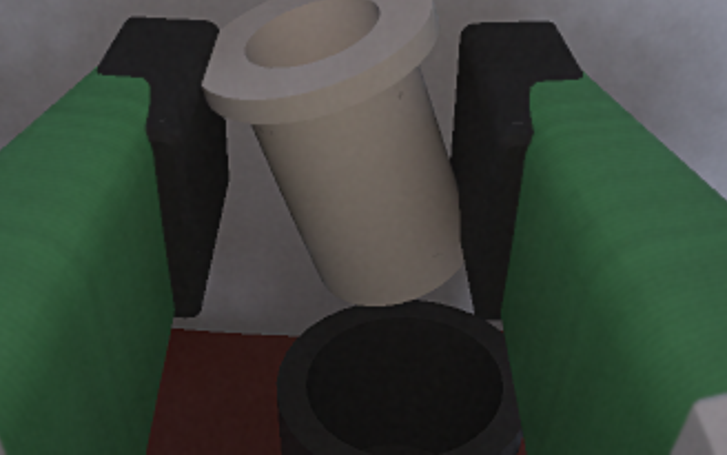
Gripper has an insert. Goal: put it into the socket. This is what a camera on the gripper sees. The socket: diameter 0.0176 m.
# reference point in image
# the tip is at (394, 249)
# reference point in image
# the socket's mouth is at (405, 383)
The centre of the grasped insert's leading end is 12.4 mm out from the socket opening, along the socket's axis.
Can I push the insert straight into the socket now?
Not yet. Tilt the insert's tail end 18° right, pivoting on its tip. Move the insert 2 mm right and 5 mm toward the camera. Then push it straight in.
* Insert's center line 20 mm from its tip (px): (323, 62)
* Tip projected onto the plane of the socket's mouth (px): (388, 340)
